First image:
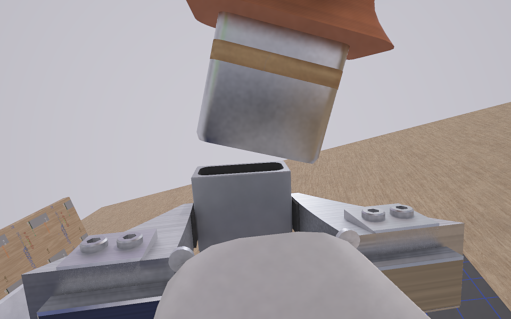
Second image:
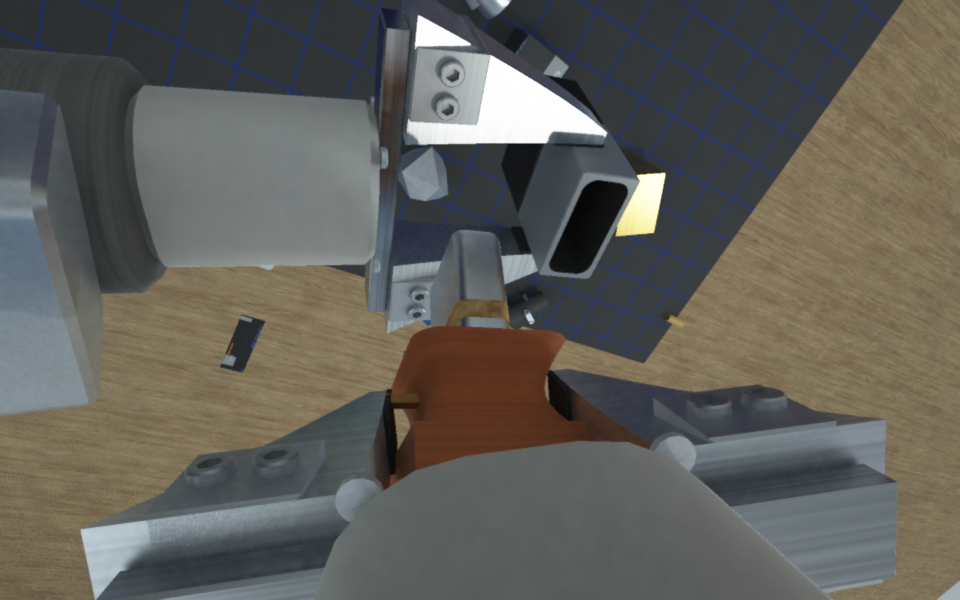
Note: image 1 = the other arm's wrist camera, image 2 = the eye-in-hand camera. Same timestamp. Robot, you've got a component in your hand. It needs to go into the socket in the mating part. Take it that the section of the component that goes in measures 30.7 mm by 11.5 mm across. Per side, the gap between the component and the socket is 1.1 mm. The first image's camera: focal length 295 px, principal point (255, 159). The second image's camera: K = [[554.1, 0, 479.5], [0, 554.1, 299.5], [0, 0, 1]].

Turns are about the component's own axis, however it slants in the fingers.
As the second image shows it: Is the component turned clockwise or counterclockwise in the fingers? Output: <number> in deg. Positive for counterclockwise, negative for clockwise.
-13

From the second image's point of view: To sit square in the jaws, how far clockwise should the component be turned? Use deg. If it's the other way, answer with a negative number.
-13

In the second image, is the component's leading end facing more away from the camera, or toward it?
Away
